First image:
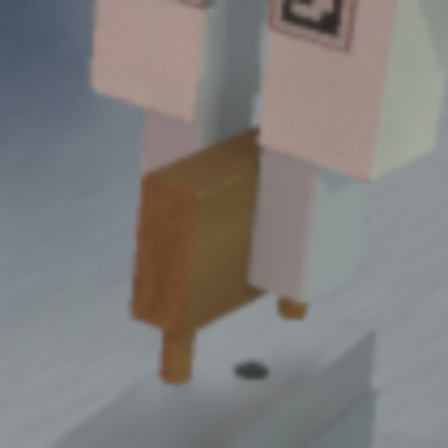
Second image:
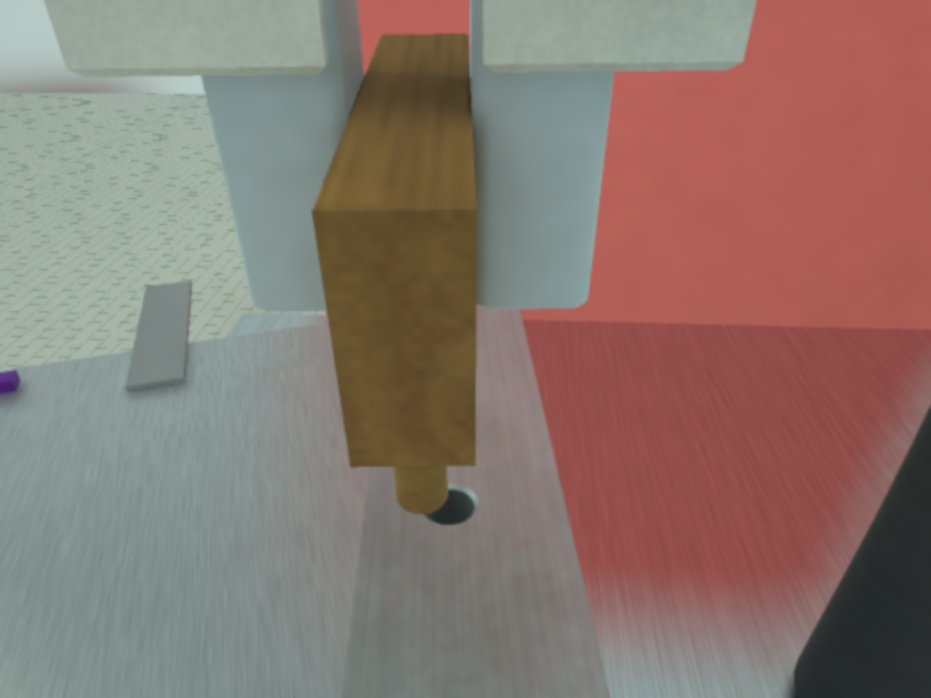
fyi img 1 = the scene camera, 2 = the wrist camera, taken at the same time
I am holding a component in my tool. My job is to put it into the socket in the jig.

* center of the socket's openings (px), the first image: (196, 412)
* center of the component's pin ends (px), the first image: (234, 346)
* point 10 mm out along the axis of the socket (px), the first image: (197, 369)
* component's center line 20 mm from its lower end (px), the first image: (245, 252)
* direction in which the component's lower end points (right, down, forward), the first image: [-0.07, 0.84, 0.54]
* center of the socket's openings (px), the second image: (446, 416)
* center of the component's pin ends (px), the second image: (428, 388)
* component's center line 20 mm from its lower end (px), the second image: (422, 268)
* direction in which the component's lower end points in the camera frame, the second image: [0.01, 0.80, 0.59]
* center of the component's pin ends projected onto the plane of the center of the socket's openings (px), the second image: (430, 452)
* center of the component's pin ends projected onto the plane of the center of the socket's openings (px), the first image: (232, 397)
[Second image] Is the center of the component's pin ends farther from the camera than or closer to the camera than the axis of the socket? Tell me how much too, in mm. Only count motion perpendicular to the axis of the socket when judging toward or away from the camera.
9.1 mm closer
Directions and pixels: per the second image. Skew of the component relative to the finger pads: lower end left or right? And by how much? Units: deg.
0°
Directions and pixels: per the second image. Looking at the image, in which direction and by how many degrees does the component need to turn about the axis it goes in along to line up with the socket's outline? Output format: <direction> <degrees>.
counterclockwise 2
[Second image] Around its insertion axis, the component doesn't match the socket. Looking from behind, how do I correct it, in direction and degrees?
Counter-clockwise by 2°
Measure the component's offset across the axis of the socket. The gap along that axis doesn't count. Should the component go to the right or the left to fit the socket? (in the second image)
It should go to the right.
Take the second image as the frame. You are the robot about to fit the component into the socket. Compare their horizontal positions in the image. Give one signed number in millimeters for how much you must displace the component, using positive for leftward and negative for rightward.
-2.7 mm
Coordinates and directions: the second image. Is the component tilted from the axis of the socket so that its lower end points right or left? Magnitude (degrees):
0°
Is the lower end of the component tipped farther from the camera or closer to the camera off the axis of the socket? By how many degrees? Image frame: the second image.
6° farther
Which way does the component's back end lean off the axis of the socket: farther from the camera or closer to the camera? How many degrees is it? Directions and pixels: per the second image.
6° closer
